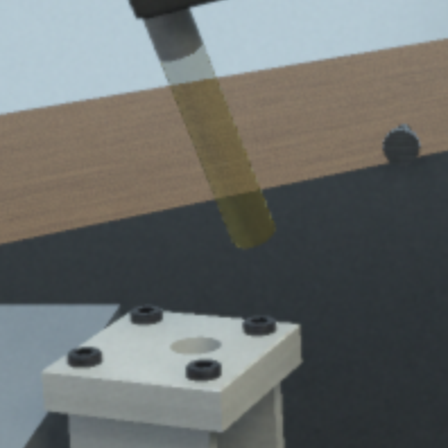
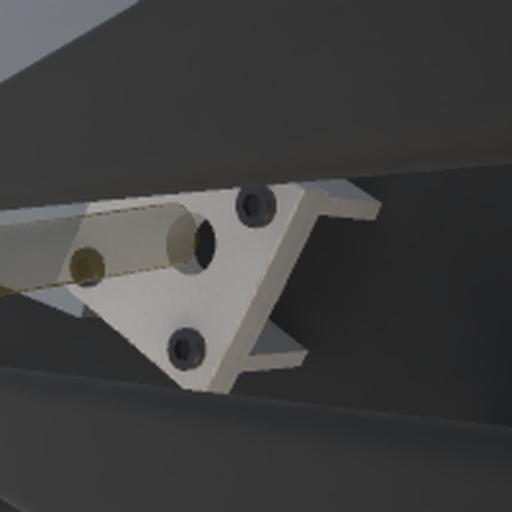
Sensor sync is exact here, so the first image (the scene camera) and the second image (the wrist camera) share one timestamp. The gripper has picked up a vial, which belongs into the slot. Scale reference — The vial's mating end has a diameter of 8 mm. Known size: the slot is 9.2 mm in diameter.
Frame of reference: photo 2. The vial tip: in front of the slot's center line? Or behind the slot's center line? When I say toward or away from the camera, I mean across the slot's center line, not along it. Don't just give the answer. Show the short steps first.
Photo 2: tip at (180, 233), slot at (190, 243)
Photo 1: tip at (254, 237), slot at (195, 345)
Let g be the gap along the axis, d the offset away from photo 2's camera, and s the offset downward in photo 2
s ≈ -1.3 mm
In photo 2 it looks 1.3 mm out along the axis: 0.57 g + 0.82 d + 0.01 s = 1.3
In photo 1 it looks 18.1 mm out along the axis: 0.94 g - 0.01 d - 0.33 s = 18.1
Solving: g = 18.7 mm, d = -11.4 mm
Answer: In front
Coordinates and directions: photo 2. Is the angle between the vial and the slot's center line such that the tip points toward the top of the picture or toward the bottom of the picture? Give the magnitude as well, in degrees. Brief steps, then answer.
Tip at (180, 233)
20 mm back along its center line: (49, 253)
If it were straight, that would be at (81, 227)
The difference has a component of 27.4 px toward the bottom of the picture
At about 8.59 px/mm, that's 27.4 / 8.59 = 3.2 mm
Its back end leans asin(3.2 / 20) = 9° that way, so its tip points toward the top of the picture
Answer: Up, 9°
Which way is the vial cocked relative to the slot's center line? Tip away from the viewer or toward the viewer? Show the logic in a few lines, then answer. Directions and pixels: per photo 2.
Tip at (180, 233)
20 mm back along its center line: (49, 253)
If it were straight, that would be at (81, 227)
The difference has a component of 37.6 px away from the viewer
At about 6.3 px/mm, that's 37.6 / 6.3 = 6.0 mm
Its back end leans asin(6.0 / 20) = 17° that way, so its tip points toward the viewer
Answer: Toward
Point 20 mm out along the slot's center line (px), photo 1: (189, 236)
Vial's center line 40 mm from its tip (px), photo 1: (175, 37)
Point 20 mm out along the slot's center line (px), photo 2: (106, 239)
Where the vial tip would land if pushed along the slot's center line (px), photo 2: (256, 237)
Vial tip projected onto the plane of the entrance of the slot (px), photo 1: (260, 338)
